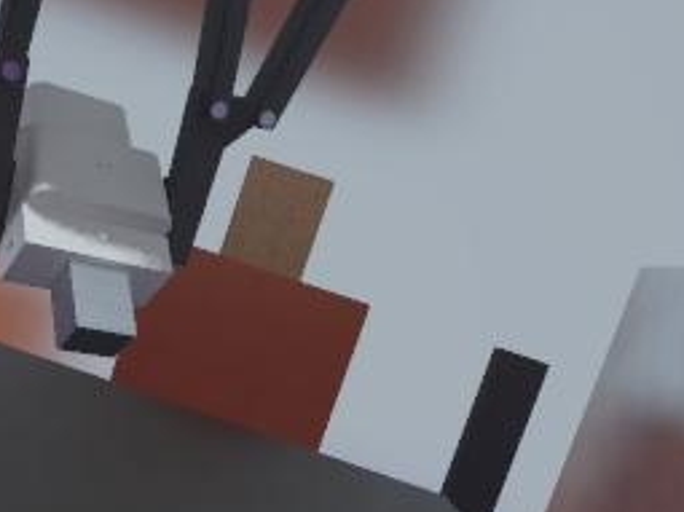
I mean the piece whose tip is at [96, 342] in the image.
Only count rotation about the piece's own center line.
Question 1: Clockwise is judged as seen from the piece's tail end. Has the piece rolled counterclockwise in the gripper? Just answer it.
Yes
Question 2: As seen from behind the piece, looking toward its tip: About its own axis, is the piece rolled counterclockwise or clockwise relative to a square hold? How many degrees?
Counterclockwise, 9 deg
